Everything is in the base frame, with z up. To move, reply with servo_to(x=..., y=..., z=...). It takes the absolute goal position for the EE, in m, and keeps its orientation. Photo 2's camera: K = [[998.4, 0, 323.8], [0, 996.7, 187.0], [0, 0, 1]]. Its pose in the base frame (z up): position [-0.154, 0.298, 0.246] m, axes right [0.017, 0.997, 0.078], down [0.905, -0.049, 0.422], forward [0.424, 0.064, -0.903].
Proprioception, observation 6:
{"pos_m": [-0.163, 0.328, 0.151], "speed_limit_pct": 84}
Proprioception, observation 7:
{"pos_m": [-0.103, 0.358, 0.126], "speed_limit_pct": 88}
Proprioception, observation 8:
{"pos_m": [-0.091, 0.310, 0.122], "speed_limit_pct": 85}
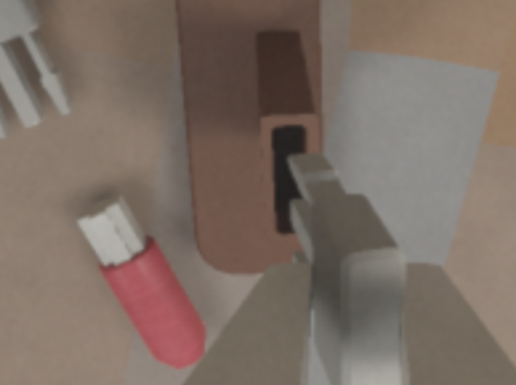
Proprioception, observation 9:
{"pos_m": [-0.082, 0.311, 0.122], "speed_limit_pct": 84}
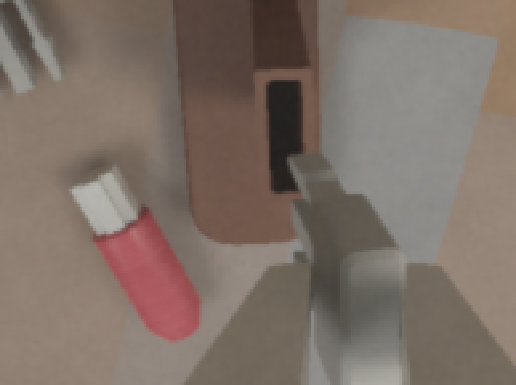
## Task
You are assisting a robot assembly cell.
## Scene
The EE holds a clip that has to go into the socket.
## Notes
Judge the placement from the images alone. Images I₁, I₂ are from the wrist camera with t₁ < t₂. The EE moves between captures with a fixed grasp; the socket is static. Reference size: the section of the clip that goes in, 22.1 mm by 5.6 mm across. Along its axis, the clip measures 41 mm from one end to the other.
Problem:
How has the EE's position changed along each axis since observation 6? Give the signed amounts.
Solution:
[0.081, -0.017, -0.029]
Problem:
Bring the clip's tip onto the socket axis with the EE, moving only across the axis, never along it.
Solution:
servo_to(x=-0.084, y=0.309, z=0.122)
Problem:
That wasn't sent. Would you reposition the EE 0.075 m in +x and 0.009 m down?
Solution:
servo_to(x=-0.007, y=0.311, z=0.113)
